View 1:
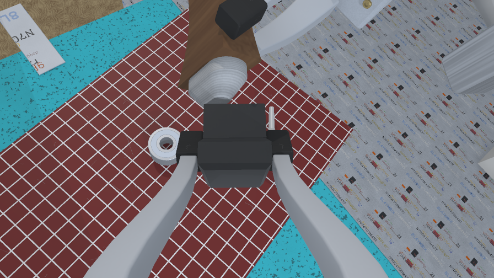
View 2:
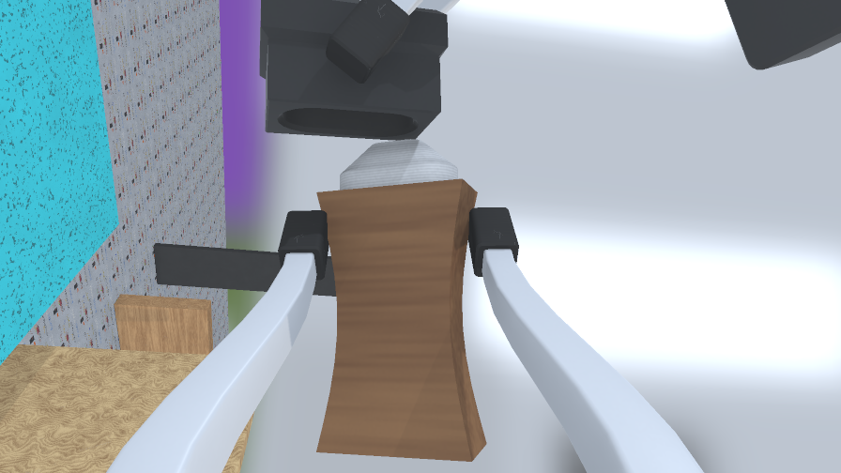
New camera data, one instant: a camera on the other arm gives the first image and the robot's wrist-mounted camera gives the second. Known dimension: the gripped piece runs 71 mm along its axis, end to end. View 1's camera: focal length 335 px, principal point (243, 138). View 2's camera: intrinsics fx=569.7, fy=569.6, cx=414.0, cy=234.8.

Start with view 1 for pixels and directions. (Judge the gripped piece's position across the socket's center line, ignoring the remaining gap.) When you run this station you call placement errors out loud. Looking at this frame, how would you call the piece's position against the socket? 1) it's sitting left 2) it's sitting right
1
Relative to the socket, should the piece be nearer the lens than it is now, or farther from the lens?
Farther
